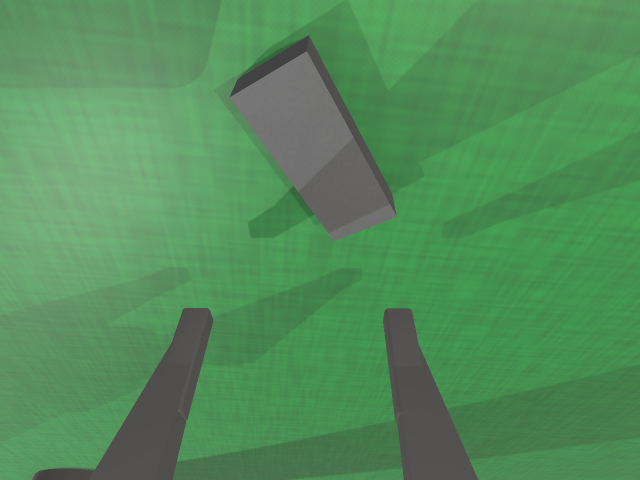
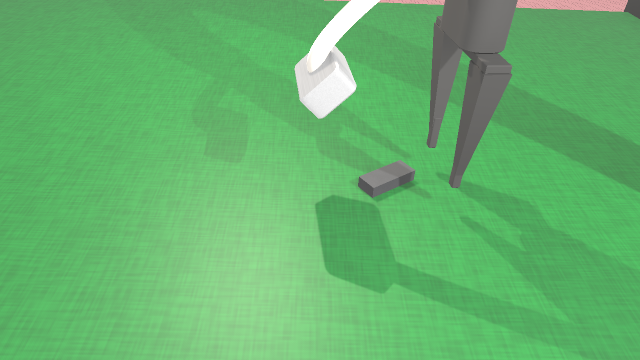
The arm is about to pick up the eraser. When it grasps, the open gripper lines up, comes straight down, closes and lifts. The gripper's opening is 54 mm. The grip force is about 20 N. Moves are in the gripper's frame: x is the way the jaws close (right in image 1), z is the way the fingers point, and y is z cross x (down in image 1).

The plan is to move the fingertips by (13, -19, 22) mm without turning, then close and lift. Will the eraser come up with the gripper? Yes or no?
No

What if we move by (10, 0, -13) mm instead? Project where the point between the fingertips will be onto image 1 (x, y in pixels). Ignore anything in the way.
(329, 350)

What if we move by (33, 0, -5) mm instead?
(405, 328)

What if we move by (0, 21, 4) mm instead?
(301, 338)
